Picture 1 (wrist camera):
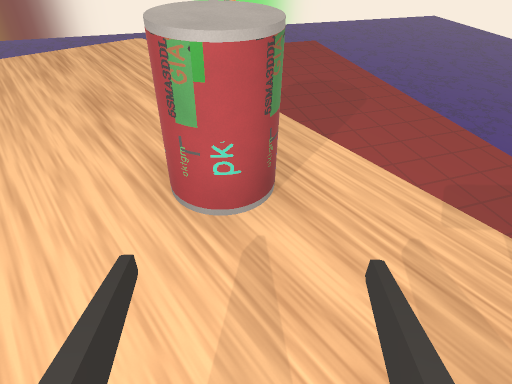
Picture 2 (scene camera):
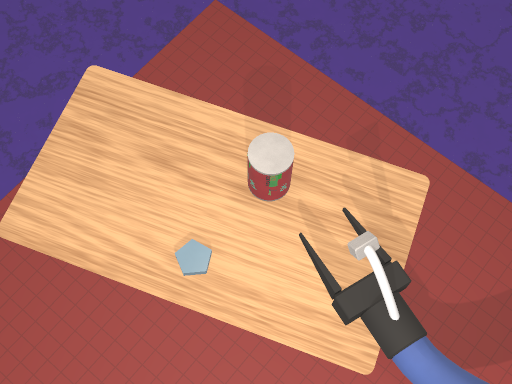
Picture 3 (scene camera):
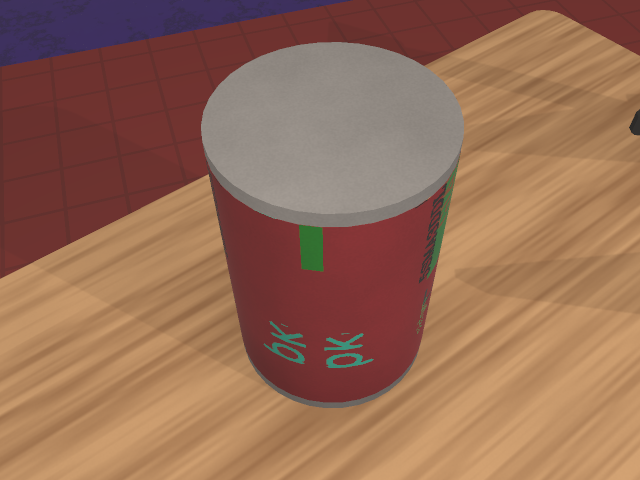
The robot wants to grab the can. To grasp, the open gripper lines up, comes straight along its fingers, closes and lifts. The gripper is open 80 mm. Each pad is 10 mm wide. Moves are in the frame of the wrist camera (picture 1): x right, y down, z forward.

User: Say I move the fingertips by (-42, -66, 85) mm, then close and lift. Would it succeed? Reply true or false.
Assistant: false
